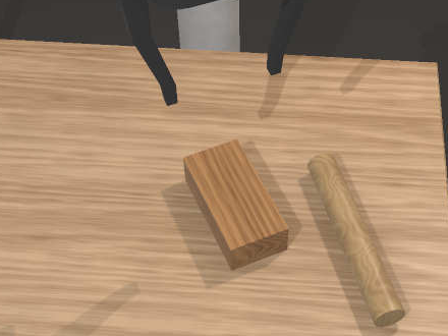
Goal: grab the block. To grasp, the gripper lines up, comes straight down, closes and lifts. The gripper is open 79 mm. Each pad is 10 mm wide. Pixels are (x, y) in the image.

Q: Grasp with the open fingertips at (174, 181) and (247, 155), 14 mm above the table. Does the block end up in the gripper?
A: Yes.
